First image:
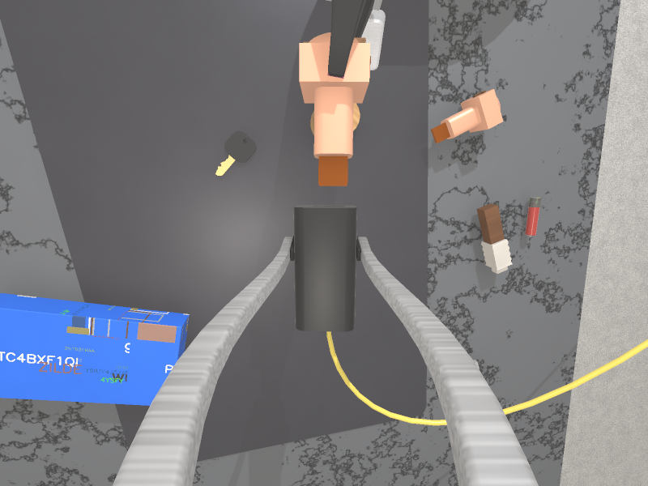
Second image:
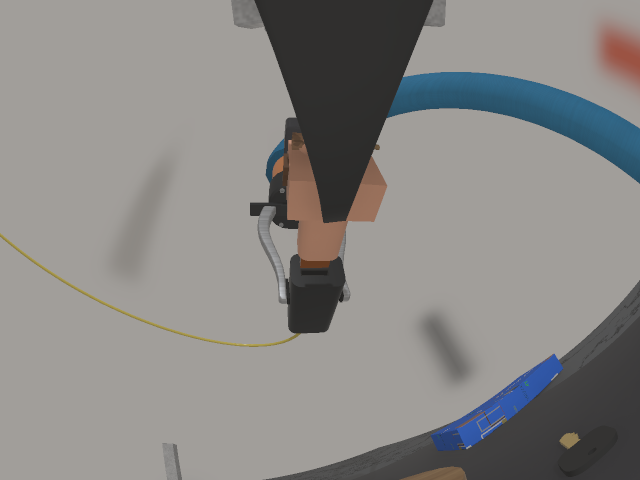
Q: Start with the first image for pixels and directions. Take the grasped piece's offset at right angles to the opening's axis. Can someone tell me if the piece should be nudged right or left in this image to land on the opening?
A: It should be nudged left.
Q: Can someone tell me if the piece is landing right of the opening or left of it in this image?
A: It's landing right of it.
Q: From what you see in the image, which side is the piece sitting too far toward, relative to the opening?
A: The right
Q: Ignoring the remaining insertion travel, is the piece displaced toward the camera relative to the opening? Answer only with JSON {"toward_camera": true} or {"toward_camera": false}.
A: {"toward_camera": false}
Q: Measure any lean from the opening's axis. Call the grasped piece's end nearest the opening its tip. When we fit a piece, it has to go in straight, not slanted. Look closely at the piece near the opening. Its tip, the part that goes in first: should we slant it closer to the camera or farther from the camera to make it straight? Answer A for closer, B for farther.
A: B
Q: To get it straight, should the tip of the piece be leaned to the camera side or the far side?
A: Lean it 3° to the far side.
